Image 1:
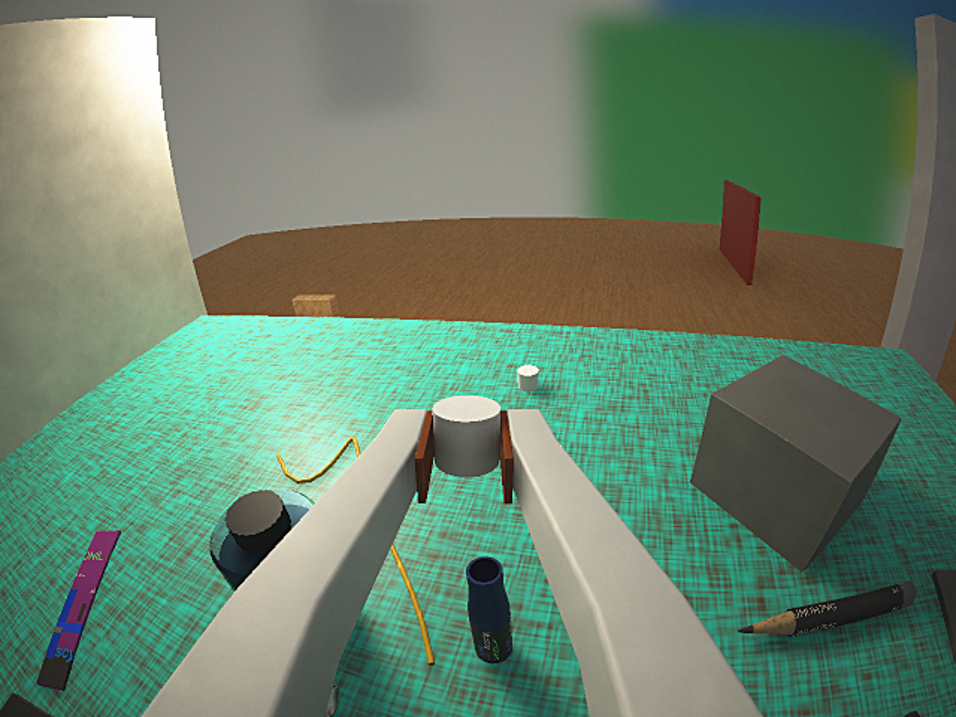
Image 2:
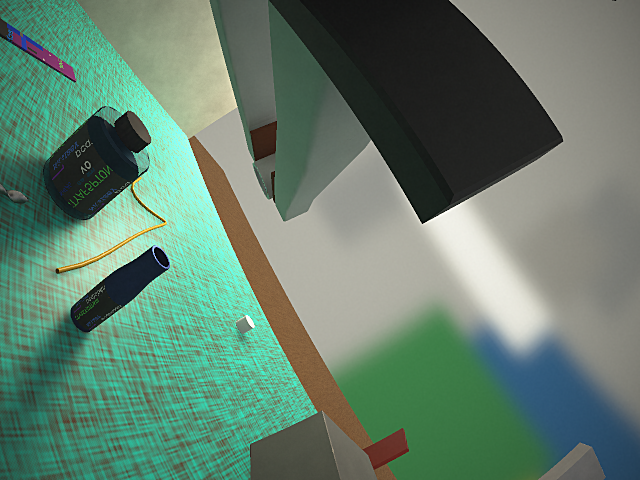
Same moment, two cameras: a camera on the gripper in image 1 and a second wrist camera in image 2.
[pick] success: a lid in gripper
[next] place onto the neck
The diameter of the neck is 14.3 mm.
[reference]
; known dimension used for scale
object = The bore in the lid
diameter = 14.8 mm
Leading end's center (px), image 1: [467, 461]
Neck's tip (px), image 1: [484, 570]
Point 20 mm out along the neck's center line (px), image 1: [480, 538]
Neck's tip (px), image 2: [161, 256]
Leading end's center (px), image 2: [260, 181]
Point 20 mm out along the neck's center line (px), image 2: [191, 235]
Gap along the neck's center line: 63 mm
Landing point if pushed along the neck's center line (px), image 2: [153, 254]
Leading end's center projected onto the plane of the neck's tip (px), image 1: [482, 584]
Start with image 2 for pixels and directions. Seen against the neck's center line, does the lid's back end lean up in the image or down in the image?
Down
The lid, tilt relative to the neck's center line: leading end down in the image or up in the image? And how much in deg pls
Up, 9°
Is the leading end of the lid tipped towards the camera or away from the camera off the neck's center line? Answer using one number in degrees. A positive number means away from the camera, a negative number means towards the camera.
-9
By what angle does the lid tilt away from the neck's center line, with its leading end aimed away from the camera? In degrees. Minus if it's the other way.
-9
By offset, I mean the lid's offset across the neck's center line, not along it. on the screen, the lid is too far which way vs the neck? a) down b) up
b
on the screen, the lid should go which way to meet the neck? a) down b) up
a
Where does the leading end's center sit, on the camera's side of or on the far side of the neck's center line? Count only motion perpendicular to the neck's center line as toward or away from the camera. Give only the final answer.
Camera's side
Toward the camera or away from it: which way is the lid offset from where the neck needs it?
Toward
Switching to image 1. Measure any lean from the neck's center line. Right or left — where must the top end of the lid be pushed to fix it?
It must be pushed to the left.
